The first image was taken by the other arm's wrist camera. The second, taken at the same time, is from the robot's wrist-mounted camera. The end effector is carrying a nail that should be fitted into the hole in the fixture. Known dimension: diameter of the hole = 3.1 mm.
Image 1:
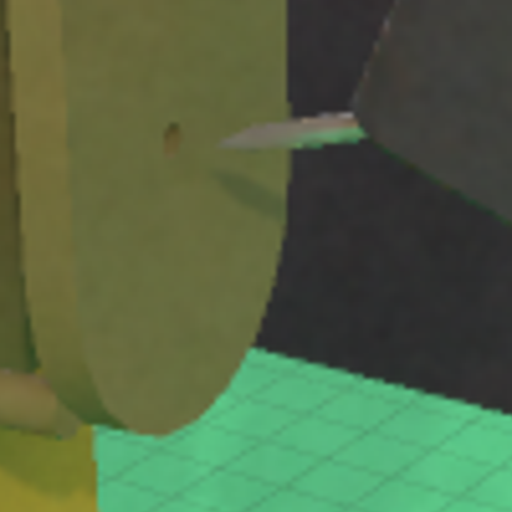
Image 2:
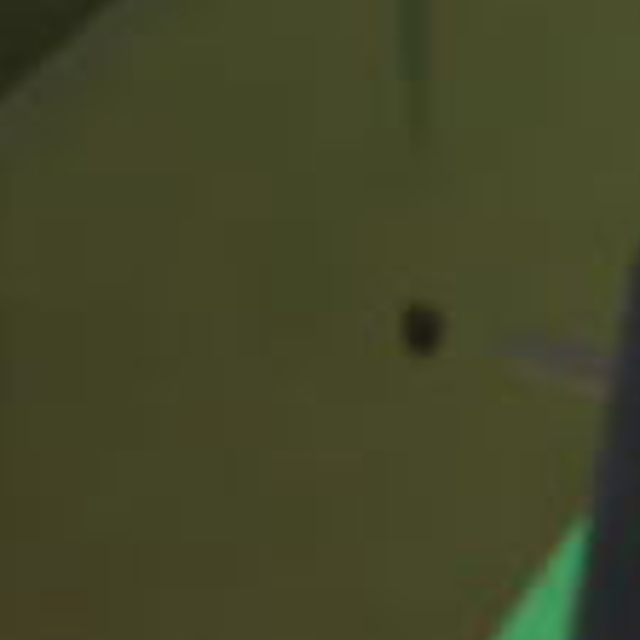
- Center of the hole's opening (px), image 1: [172, 141]
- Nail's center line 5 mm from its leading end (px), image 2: [561, 356]
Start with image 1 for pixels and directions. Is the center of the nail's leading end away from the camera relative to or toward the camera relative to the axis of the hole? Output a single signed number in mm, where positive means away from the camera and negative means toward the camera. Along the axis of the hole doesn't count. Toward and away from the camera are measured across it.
0
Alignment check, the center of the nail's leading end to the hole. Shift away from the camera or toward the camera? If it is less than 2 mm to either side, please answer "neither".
neither
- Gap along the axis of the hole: 5 mm
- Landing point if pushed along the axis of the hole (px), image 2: [421, 335]
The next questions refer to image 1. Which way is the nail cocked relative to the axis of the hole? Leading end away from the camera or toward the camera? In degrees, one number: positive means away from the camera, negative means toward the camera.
5
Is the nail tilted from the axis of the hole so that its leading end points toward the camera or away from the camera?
Away
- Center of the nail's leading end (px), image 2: [493, 337]
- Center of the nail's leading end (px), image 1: [218, 144]
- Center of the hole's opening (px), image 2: [422, 326]
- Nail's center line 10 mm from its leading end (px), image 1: [324, 130]
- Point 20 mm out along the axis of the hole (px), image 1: [390, 171]
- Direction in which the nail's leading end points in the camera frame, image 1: [-0.83, 0.08, 0.55]
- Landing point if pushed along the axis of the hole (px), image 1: [170, 138]
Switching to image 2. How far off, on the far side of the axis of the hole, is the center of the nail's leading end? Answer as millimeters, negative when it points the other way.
0
